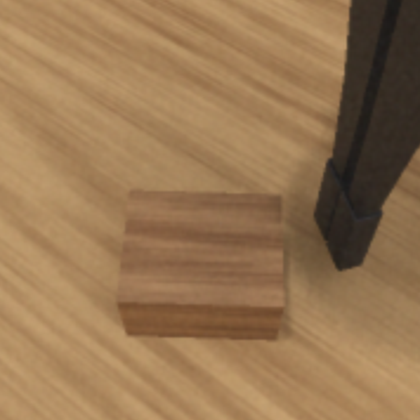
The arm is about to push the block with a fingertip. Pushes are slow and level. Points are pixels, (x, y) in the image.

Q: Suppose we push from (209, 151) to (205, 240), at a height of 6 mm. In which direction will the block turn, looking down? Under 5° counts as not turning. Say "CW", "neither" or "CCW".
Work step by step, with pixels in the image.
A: In the image, it goes mostly down.
The center of mass is at (203, 265). Projected to the push's height, it's at (203, 274).
The push's line passes through the center of mass.
Pushing down, through the center of mass, slides it with almost no turn.
Answer: neither
